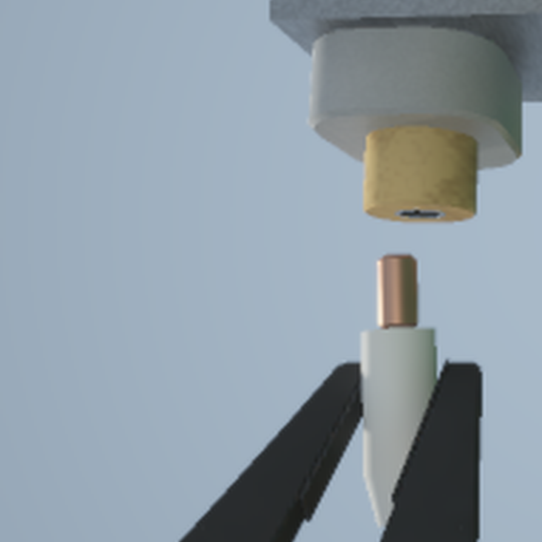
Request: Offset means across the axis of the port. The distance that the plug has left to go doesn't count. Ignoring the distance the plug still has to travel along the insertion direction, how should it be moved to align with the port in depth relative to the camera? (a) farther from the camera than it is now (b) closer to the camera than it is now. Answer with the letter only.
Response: a

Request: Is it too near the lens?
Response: Yes

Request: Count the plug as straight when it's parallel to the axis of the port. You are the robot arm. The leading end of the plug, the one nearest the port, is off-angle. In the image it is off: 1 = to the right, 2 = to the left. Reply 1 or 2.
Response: 2

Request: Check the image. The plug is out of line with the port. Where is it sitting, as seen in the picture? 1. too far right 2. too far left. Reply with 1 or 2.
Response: 2

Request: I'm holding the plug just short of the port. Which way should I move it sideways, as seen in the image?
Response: Right.
